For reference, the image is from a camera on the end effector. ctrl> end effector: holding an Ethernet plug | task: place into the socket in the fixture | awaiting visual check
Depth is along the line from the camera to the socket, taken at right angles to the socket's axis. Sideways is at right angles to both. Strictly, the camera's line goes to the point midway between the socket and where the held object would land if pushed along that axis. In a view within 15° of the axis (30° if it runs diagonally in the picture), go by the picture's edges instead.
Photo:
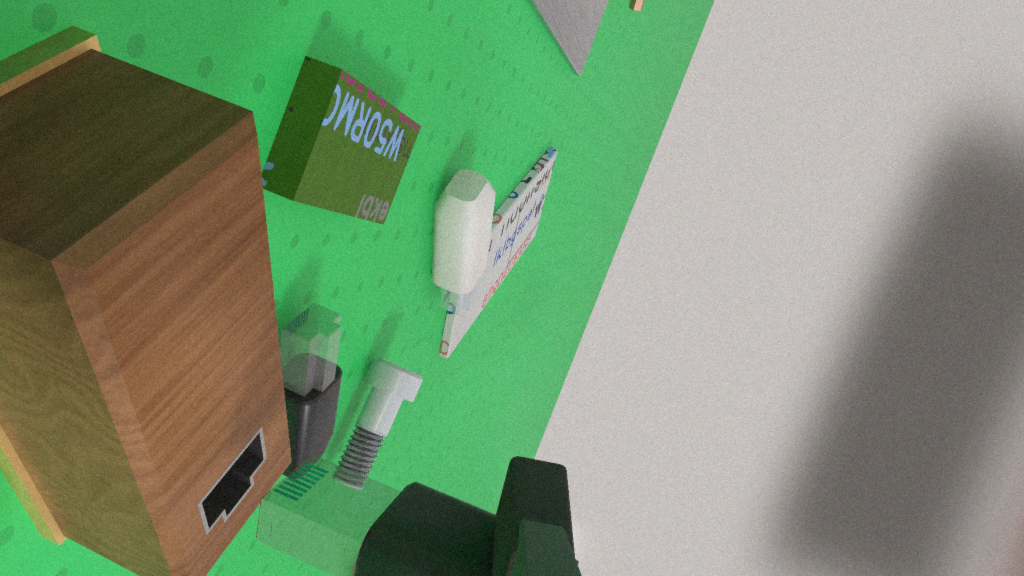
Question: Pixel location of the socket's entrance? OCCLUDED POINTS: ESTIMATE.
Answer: [234, 479]
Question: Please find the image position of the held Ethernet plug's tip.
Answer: [284, 494]
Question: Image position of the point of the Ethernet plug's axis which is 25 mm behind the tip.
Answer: [453, 569]
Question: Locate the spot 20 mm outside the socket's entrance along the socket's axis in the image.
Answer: [362, 542]
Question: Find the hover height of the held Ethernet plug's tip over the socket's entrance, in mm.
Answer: 8 mm
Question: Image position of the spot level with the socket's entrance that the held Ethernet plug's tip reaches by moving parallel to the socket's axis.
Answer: [234, 470]
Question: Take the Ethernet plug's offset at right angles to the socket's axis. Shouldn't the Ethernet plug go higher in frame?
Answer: No
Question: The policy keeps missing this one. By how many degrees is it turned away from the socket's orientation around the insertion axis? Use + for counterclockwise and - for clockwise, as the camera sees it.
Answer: -23°
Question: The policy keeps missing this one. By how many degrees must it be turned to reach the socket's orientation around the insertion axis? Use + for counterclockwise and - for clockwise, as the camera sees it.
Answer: 23°
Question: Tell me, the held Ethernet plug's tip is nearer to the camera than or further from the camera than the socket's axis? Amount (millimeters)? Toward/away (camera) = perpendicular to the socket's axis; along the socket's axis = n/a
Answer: Nearer, 2 mm
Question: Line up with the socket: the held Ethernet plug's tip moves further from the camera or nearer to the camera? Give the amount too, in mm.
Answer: Further, 2 mm
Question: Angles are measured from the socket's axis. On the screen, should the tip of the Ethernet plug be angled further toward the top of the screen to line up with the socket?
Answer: Yes
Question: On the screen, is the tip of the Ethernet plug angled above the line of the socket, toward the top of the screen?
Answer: No
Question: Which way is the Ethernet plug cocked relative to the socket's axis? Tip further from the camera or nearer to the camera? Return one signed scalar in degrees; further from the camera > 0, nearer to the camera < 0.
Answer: +5
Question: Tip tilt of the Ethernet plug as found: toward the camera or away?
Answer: As found, the tip is tilted 5° away from the camera.
